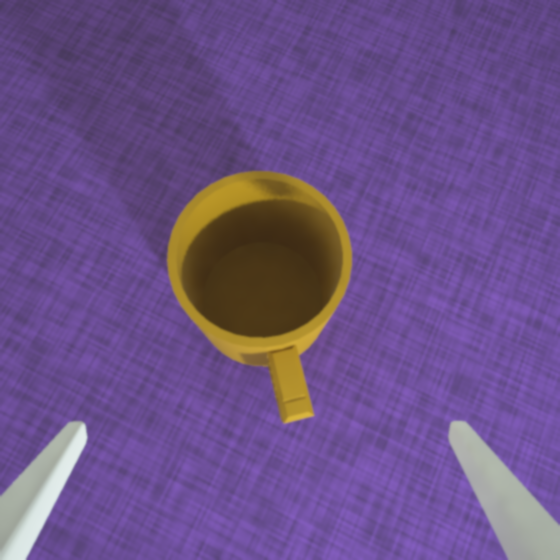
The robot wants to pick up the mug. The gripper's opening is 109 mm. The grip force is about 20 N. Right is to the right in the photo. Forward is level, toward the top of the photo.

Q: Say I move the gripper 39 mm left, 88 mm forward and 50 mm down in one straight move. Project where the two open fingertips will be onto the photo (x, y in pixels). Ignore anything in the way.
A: (56, 217) and (305, 219)

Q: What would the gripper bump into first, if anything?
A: The mug

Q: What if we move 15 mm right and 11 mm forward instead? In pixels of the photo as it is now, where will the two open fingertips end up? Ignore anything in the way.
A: (138, 392) and (493, 392)

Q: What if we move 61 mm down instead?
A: (138, 425) and (398, 424)

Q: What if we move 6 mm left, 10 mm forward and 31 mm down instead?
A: (103, 399) and (402, 399)

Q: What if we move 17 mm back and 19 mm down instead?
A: (101, 482) and (433, 481)

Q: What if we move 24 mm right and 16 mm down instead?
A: (175, 429) and (503, 429)

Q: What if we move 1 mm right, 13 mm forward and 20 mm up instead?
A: (68, 381) and (476, 382)

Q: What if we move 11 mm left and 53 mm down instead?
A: (106, 425) and (377, 425)
